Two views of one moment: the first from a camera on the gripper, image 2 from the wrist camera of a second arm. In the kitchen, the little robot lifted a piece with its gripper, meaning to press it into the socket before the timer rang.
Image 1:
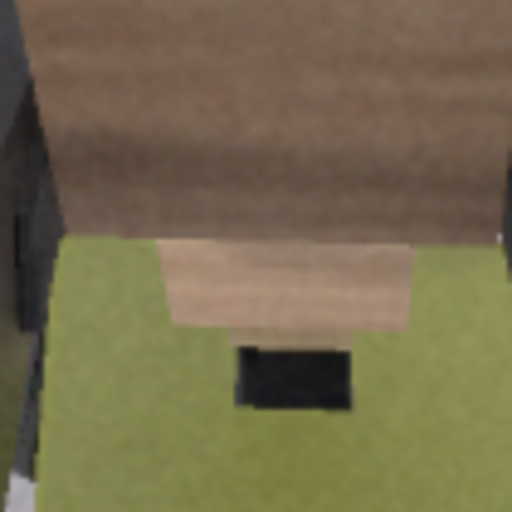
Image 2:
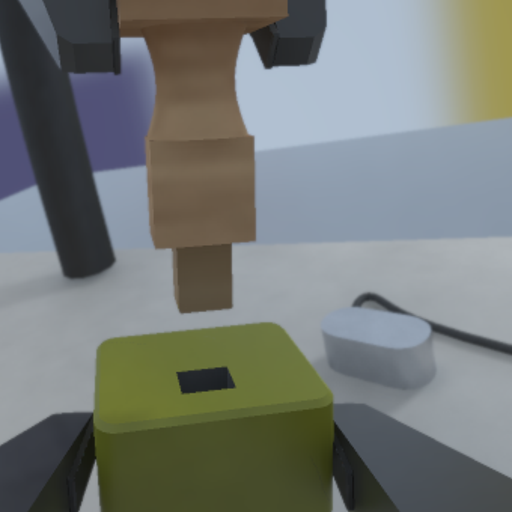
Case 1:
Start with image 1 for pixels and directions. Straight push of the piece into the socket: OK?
Yes. It's lined up and straight, so guide it straight in.
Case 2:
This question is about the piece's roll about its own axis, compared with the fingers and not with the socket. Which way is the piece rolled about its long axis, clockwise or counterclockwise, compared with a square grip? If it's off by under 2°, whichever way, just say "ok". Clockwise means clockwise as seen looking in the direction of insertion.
ok
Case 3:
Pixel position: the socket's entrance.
(293, 358)
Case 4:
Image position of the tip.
(290, 299)
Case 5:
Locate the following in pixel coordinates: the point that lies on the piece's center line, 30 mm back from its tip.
(277, 44)
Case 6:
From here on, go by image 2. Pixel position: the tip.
(202, 303)
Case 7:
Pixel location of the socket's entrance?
(205, 379)
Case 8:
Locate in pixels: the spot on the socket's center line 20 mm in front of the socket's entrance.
(199, 216)
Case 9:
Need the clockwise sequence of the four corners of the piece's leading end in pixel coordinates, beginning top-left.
(174, 298), (224, 293), (233, 309), (179, 314)
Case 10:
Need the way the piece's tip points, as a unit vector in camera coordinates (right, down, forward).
[0.04, 0.98, 0.17]
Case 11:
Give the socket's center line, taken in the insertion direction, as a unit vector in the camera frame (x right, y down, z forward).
[0.04, 0.98, 0.17]
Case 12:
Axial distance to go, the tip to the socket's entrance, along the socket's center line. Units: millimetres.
10 mm
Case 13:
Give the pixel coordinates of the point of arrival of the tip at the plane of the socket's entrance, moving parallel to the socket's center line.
(205, 379)
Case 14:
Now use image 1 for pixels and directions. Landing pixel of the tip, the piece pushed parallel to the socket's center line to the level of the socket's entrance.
(293, 358)
